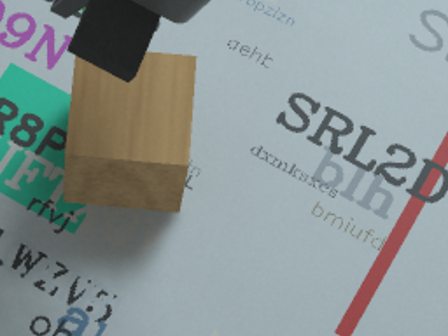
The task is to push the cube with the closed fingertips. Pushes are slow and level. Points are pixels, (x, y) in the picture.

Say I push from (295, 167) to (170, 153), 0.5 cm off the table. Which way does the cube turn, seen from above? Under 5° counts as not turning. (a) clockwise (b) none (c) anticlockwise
b

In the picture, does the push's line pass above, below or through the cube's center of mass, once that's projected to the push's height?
Through it

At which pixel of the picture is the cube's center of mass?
(128, 130)

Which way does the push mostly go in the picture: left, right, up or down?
left
